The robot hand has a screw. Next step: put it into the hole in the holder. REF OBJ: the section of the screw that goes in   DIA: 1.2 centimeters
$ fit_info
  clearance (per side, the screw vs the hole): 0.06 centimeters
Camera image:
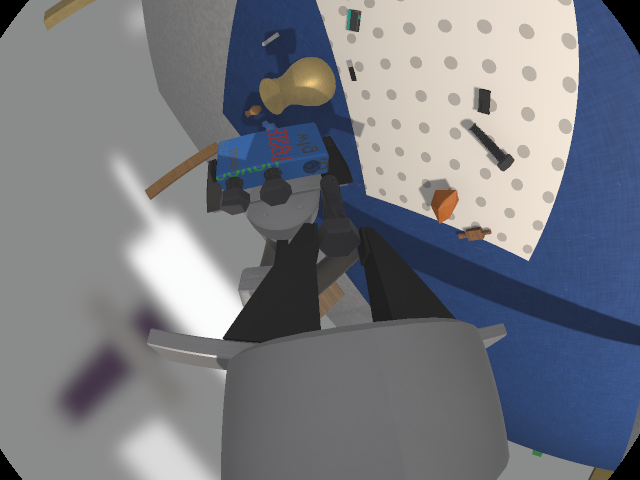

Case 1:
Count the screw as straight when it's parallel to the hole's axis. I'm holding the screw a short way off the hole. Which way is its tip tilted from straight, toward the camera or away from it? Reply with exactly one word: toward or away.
away

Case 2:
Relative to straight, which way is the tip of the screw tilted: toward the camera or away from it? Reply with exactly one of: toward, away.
away

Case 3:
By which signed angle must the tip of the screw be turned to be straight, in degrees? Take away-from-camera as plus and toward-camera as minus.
-18°

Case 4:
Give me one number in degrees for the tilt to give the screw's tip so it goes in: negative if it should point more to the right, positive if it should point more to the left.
+6°

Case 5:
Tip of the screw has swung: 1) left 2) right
2

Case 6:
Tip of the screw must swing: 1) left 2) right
1

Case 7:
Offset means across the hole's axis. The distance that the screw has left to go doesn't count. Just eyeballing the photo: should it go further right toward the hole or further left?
It should go further left.

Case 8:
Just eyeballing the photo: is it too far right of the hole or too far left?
It's too far right.

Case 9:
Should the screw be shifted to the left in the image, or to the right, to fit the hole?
It should be shifted to the left.

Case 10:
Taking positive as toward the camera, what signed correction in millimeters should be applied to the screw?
-6.2 mm

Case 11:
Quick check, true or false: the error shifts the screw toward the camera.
True

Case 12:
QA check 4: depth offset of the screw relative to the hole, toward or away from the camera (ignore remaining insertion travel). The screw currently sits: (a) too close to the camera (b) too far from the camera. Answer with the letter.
a
